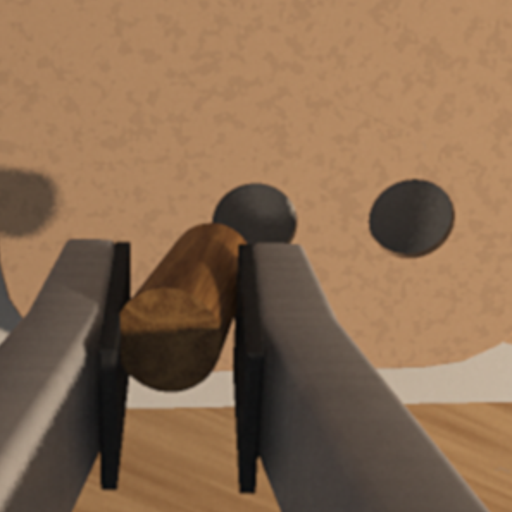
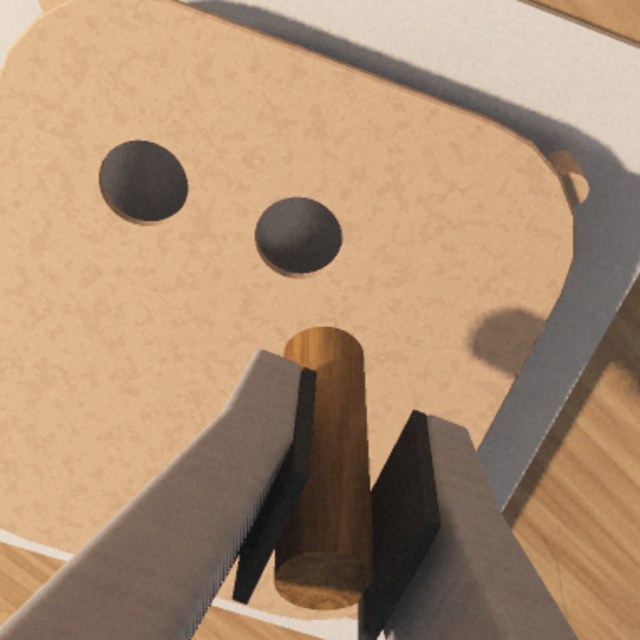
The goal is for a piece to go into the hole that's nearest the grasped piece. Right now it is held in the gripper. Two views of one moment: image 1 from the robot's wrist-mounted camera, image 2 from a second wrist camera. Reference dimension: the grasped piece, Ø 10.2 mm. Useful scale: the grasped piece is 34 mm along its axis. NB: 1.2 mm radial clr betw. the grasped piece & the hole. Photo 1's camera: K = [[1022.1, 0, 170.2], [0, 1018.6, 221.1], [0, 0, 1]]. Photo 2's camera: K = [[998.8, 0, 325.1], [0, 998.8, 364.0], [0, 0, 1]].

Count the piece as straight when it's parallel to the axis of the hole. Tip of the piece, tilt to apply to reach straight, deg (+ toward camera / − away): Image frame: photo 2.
-12°
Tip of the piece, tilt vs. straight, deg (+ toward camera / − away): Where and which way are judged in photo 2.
12°
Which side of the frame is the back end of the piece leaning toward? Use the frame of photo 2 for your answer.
Right
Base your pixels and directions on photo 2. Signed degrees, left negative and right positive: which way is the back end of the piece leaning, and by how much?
+5°
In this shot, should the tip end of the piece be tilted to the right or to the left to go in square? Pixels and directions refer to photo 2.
It should be tilted to the right.
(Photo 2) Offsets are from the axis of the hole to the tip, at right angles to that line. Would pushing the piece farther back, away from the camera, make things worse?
Yes
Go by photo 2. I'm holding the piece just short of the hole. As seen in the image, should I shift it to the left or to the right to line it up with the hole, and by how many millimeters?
To the left, 5.8 mm
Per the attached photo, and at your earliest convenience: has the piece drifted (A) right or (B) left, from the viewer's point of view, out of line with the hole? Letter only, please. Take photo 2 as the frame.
A
